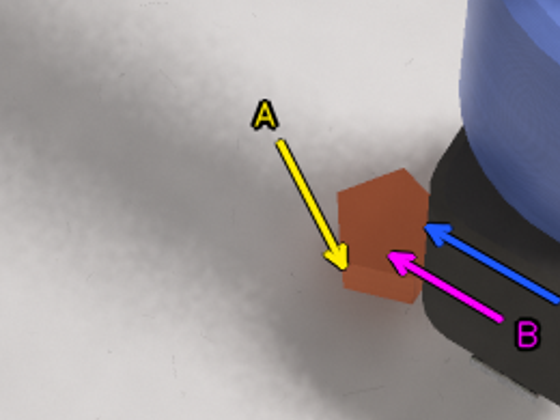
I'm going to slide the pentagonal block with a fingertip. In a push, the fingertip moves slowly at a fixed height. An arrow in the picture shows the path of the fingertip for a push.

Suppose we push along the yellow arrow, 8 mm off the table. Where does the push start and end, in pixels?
From (280, 142) to (343, 265)

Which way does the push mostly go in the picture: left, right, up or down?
down

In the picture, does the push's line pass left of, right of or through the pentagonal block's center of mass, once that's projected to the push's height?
Left of it

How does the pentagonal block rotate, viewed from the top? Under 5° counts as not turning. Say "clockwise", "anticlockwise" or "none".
anticlockwise
